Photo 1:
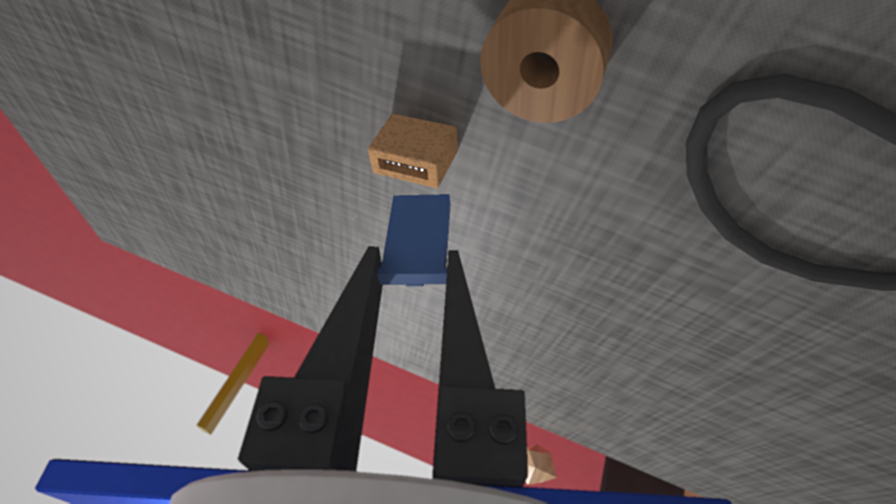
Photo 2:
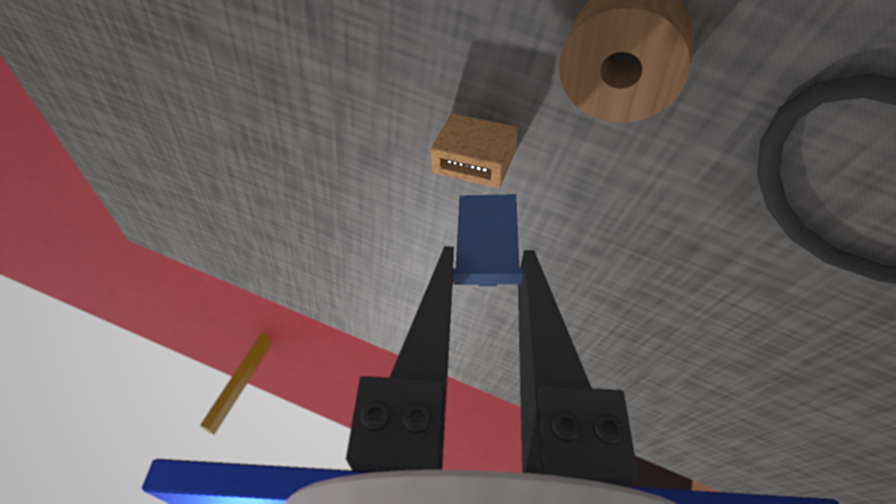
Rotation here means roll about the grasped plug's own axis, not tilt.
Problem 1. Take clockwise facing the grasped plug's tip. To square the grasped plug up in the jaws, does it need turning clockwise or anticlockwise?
Anticlockwise

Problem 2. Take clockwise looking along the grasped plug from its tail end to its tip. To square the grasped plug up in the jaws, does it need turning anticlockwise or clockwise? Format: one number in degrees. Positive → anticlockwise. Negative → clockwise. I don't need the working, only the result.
-6

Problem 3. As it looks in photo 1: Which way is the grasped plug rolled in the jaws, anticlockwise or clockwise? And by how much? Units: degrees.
6 deg anticlockwise

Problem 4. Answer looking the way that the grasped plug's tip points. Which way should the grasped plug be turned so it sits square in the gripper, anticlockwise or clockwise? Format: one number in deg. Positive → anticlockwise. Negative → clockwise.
-6

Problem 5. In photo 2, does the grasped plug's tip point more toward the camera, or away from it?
Away
